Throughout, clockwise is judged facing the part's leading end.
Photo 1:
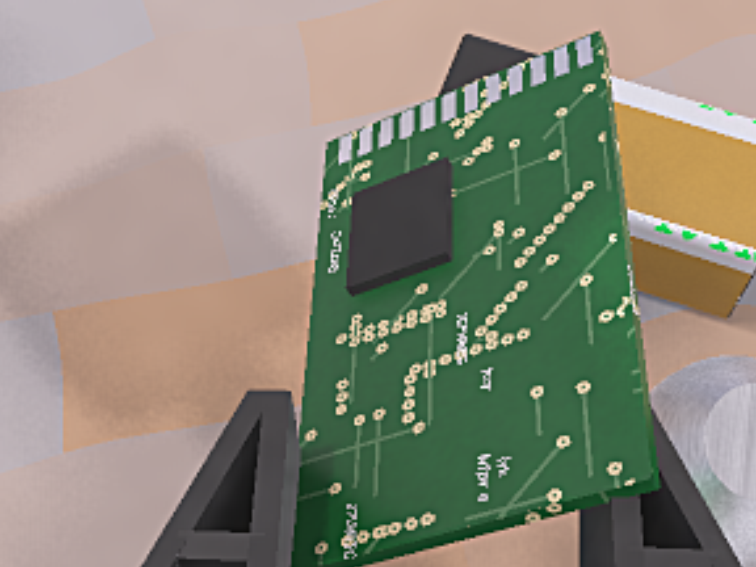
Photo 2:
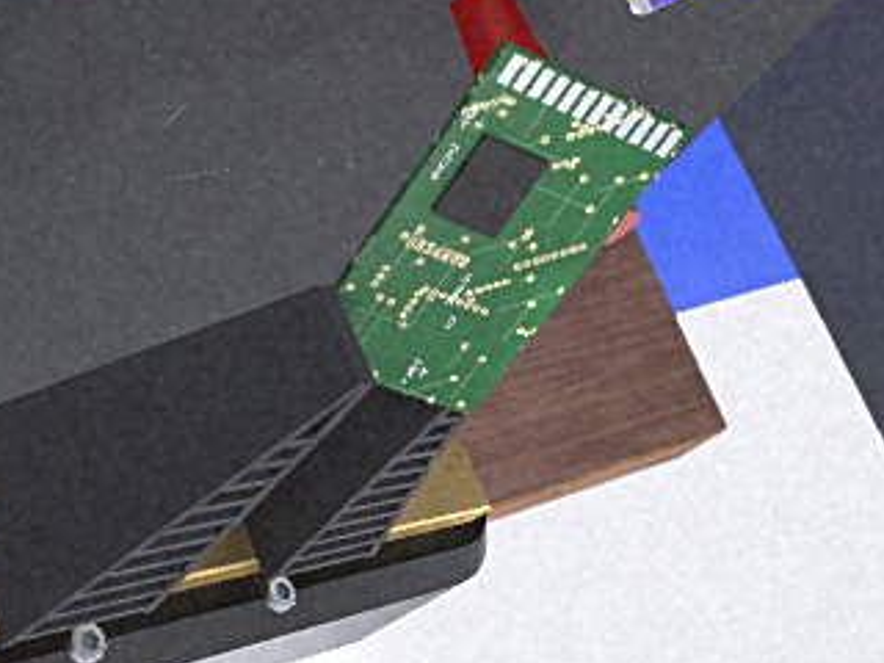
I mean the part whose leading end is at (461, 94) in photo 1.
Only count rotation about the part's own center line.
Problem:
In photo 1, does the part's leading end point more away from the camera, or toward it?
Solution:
away
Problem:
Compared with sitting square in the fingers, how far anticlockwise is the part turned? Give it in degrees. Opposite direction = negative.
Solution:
-28
